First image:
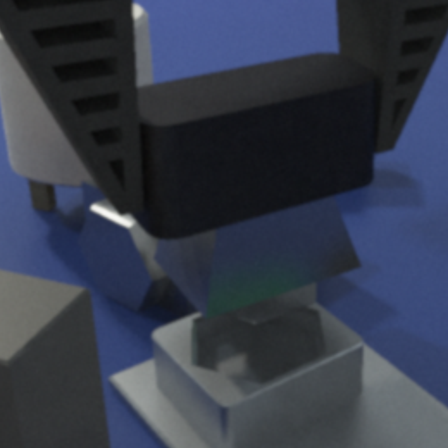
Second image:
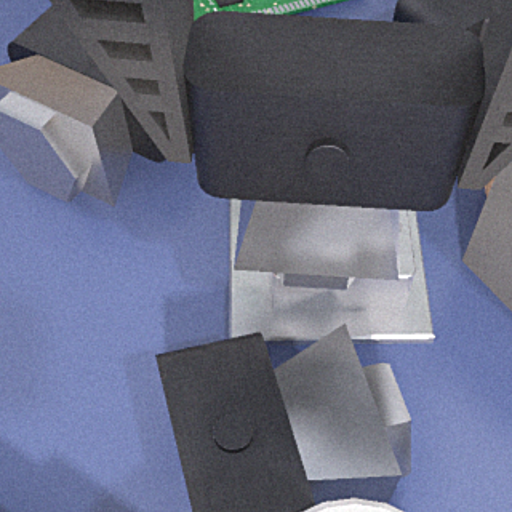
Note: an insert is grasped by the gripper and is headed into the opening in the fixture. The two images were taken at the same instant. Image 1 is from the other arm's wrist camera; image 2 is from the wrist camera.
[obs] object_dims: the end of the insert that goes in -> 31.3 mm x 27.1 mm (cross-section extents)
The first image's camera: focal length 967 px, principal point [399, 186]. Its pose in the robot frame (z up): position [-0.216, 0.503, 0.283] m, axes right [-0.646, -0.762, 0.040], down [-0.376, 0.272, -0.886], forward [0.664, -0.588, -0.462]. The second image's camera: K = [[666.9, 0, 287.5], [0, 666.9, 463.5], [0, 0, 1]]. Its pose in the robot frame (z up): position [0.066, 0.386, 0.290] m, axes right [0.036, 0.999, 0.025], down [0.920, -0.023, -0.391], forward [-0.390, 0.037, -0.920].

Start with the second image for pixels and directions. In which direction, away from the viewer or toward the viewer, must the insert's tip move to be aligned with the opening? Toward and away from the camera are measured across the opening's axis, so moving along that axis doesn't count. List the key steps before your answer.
The second image: tip at [317, 247], opening at [340, 227]
The first image: tip at [258, 287], opening at [258, 336]
Let g be the gap along the axis, d the offset away from the second image's camera, and s the offset to the right in the second image
s ≈ -5.6 mm
In the second image it looks -5.5 mm out along the axis: 0.68 g + 0.73 d + 0.02 s = -5.5
In the first image it looks 11.5 mm out along the axis: 0.81 g - 0.54 d - 0.23 s = 11.5
Solving: g = 4.7 mm, d = -11.8 mm
=> Away
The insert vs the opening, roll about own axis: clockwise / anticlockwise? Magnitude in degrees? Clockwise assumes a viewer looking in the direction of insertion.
Clockwise, 5°
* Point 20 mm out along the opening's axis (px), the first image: [255, 261]
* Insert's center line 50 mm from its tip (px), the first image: [251, 91]
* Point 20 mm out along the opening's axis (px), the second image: [348, 167]
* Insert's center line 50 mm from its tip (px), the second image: [334, 63]
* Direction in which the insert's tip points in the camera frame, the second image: [-0.03, 0.39, 0.92]
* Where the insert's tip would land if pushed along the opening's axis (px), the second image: [315, 259]
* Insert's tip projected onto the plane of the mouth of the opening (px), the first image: [259, 303]
